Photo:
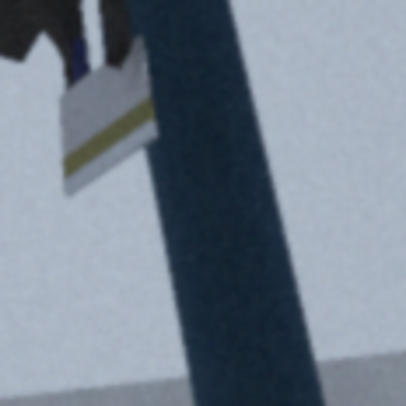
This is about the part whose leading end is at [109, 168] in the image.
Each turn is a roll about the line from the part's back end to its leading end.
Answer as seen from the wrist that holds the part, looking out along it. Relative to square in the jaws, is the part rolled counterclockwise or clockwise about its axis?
counterclockwise
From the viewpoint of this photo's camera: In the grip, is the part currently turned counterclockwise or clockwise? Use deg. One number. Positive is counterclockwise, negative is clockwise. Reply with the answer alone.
-18
